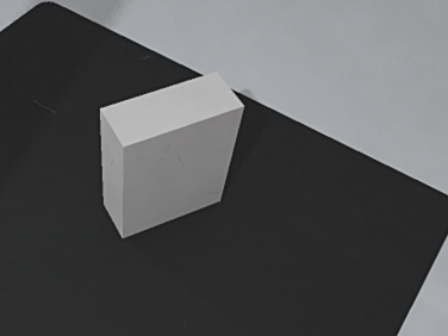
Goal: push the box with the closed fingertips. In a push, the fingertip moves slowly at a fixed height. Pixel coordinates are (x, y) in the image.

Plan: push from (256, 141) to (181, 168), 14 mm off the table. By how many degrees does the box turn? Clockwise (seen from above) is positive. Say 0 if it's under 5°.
-23
